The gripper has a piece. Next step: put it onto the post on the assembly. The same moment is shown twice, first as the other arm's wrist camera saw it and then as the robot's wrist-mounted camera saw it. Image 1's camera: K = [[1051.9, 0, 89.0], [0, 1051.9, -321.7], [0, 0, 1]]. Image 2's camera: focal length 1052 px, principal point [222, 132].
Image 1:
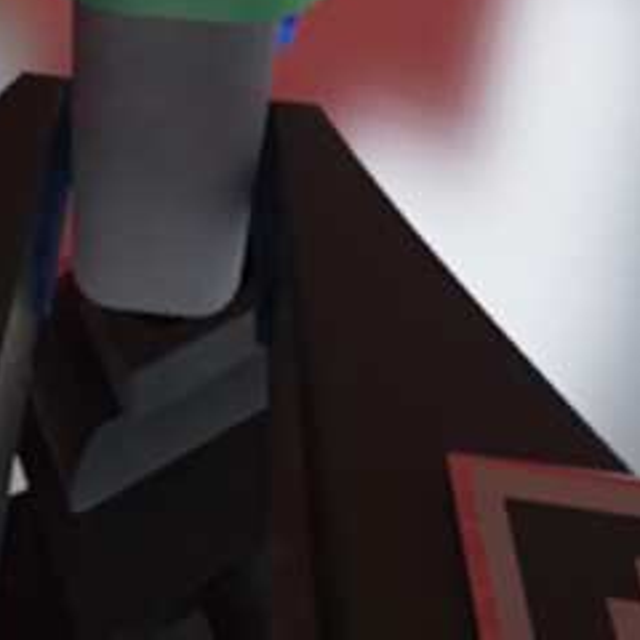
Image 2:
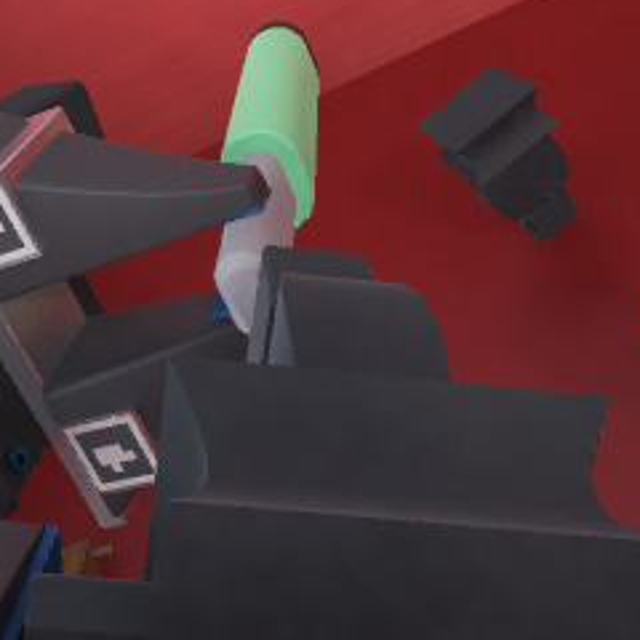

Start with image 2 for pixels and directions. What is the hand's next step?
Tilt the piece's back end 6° left and 3° to the far side, pivoting on its leading end. Roll it 30° counterclockwise, as seen from its back end. Shift the piece 8.3 mm left and 8.9 mm to the far side. Then slide it straight on.
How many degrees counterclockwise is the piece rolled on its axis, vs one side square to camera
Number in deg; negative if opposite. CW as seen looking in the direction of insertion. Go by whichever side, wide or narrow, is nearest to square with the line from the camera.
-18
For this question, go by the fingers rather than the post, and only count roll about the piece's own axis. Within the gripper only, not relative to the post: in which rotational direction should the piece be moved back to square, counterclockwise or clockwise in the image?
Counterclockwise
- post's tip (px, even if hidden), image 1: [154, 273]
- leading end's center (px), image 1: [186, 263]
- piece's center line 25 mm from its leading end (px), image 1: [176, 341]
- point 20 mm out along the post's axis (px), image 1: [146, 372]
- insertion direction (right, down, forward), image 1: [0.01, -0.84, -0.54]
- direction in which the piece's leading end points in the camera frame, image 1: [0.00, -0.77, -0.64]
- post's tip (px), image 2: [250, 301]
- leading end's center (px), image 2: [305, 320]
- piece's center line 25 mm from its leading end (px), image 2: [325, 422]
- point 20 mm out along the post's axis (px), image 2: [241, 372]
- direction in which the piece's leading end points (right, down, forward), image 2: [-0.02, -0.31, 0.95]
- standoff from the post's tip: 18.6 mm
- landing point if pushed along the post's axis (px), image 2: [307, 257]
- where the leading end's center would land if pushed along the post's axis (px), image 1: [197, 169]
